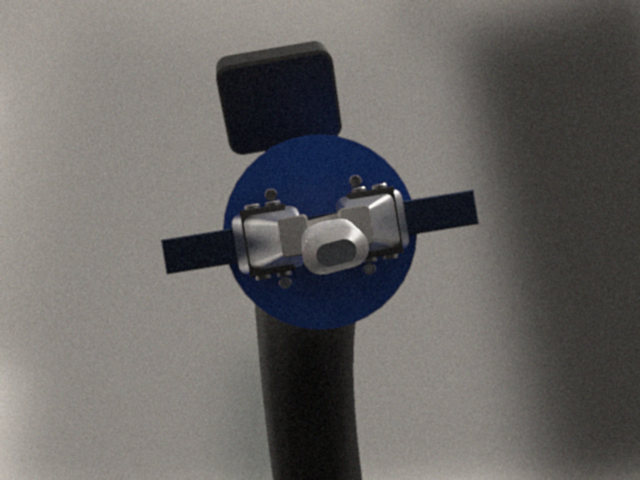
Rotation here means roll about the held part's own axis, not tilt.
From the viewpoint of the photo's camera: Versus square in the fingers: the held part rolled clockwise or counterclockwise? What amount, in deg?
counterclockwise, 5°
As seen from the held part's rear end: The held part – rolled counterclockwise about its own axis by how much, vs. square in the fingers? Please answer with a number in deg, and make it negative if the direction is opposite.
-5
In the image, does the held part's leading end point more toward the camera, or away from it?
toward
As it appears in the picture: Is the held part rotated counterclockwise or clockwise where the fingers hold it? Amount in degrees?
counterclockwise, 5°
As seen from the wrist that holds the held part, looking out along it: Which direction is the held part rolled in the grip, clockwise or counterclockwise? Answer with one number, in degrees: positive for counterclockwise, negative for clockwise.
-5
